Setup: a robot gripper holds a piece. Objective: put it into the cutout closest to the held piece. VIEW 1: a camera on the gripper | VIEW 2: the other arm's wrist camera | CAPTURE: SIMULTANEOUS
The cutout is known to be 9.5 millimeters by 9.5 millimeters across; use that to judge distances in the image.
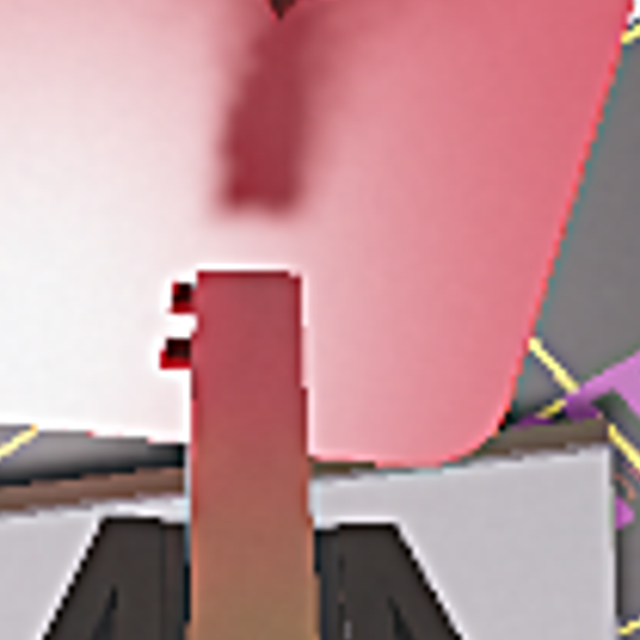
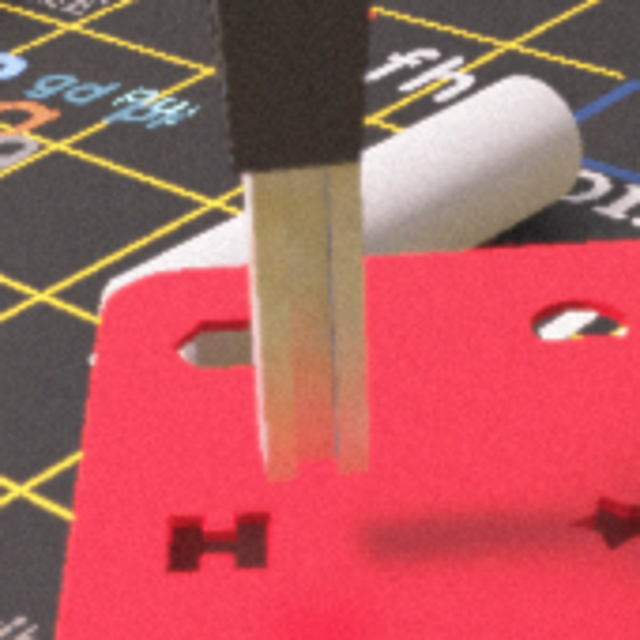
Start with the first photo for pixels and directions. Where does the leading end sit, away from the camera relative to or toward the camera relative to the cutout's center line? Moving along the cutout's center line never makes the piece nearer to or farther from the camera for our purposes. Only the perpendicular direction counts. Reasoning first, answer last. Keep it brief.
The first photo: leading end at (244, 313), cutout at (218, 330)
The second photo: leading end at (313, 450), cutout at (218, 540)
Let g be the gap along the axis, d the offset away from the first photo's camera, and s the offset to the right in the first photo
s ≈ 2.4 mm
In the first photo it looks -1.4 mm out along the axis: 0.59 g + 0.81 d - 0.01 s = -1.4
In the second photo it looks 7.3 mm out along the axis: 0.82 g - 0.06 d - 0.57 s = 7.3
Solving: g = 9.9 mm, d = -8.9 mm
Final answer: toward
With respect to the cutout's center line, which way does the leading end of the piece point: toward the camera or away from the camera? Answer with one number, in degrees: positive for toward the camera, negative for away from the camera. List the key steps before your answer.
If it were straight, the piece would be seen about 36° from end-on
It's seen about 35° from end-on
Its tail end leans 36 - 35 = 1° toward the camera, so its leading end points away from the camera
Final answer: -1
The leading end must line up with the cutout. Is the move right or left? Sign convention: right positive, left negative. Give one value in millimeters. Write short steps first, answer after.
Leading end at (244, 313), cutout at (218, 330)
Gap along the axis ≈ 9.9 mm
Pushed straight in, it lands at (242, 250)
Its miss has a component of 25.8 px right
Scale that way ≈ 10.84 px/mm
Offset = 25.8 / 10.84 = 2.4 mm
Final answer: -2.4
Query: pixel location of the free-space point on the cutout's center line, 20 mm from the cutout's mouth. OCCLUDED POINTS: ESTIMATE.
(221, 466)
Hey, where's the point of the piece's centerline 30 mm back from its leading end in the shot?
(247, 539)
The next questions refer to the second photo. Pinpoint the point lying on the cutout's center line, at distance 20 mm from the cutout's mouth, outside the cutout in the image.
(202, 353)
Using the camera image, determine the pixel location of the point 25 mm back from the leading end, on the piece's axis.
(301, 192)
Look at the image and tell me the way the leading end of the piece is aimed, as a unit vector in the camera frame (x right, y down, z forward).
[0.09, 0.79, 0.61]
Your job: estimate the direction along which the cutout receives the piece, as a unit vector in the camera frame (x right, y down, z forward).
[0.10, 0.78, 0.62]
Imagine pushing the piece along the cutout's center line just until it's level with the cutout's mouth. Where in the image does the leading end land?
(317, 540)
